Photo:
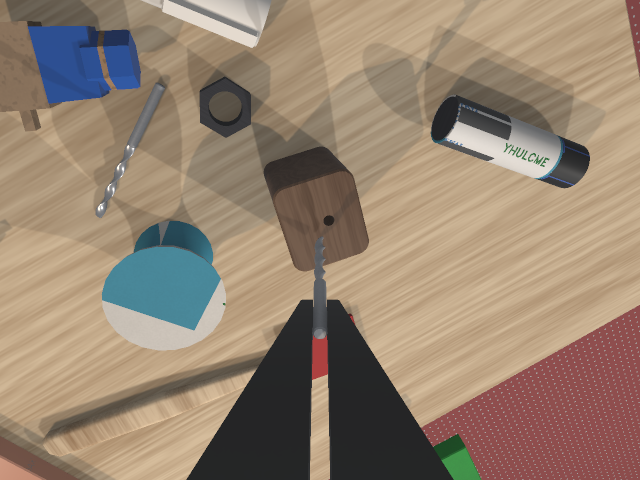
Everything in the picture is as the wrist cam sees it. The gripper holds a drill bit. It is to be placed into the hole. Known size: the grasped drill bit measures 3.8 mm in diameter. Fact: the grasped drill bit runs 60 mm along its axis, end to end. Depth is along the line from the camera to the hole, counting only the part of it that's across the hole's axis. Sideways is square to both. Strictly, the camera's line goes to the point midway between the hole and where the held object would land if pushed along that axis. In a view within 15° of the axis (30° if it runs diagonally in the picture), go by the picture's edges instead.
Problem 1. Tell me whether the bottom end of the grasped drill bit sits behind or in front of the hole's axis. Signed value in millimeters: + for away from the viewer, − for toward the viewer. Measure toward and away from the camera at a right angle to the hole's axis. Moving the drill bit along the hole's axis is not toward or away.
4.1

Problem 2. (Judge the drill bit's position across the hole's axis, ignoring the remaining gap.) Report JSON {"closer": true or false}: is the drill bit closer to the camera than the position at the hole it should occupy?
{"closer": false}

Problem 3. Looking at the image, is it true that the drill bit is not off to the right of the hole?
Yes

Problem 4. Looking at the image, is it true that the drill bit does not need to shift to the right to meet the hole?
No

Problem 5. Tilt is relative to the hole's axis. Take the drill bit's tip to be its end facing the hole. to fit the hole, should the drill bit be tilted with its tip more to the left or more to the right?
left

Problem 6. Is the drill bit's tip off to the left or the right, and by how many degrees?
The right, 10°

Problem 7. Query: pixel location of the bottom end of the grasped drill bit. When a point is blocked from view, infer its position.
(319, 240)

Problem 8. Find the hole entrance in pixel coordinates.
(328, 220)

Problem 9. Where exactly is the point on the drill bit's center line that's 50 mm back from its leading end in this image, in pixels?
(319, 312)

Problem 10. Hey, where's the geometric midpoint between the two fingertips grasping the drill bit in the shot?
(319, 306)

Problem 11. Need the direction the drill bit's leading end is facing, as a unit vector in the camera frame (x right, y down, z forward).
[0.00, -0.40, 0.92]

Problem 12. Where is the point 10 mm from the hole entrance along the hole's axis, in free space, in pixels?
(334, 230)

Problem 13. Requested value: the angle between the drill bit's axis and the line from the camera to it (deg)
24°

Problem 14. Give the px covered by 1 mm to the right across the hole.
2.7

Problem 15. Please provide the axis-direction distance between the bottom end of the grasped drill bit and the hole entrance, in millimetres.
2.6 mm

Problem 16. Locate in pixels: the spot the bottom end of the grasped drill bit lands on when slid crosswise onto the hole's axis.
(330, 223)

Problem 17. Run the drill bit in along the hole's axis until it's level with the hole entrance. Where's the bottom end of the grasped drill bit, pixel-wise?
(318, 237)
